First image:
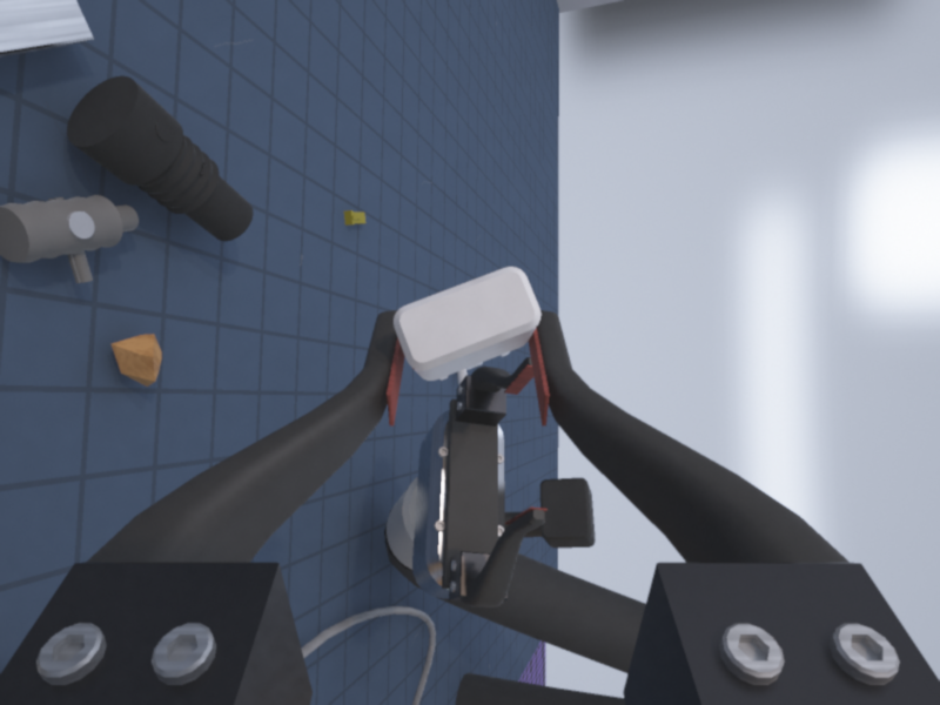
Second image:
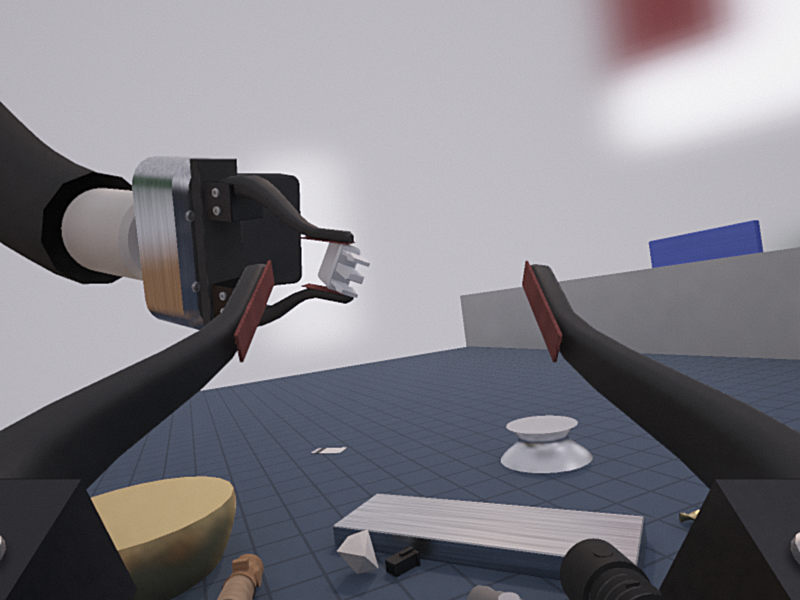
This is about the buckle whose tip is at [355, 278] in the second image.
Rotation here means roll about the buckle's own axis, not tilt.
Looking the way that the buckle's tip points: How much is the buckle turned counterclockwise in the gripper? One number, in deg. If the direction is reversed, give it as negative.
21
